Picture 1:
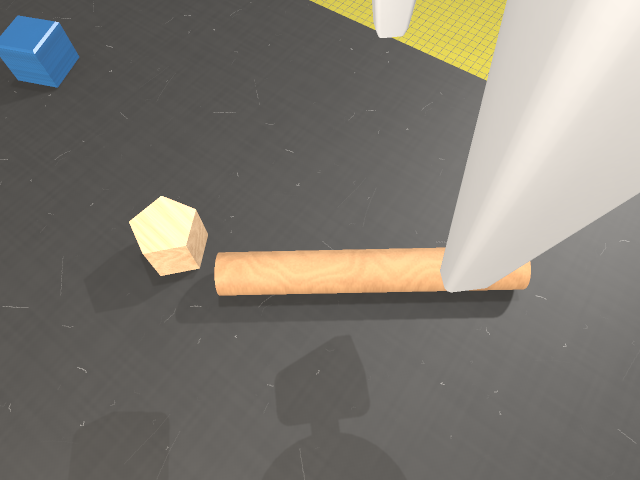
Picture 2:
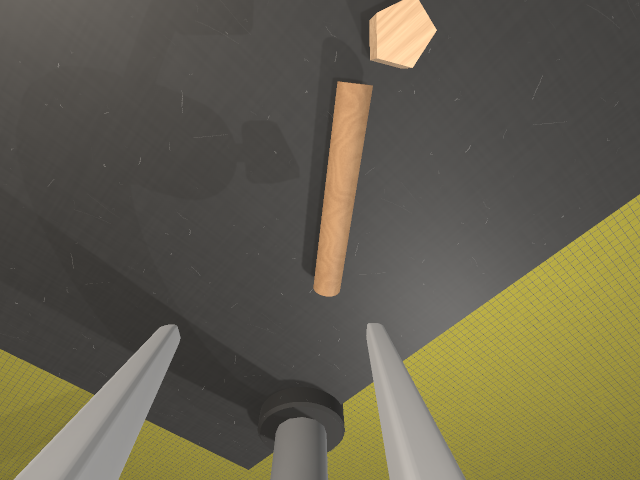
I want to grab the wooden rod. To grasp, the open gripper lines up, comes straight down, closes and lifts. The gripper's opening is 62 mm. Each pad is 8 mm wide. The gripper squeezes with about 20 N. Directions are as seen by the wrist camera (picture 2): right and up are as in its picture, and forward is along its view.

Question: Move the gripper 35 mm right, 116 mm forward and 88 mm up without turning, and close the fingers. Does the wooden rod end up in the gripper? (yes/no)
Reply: yes
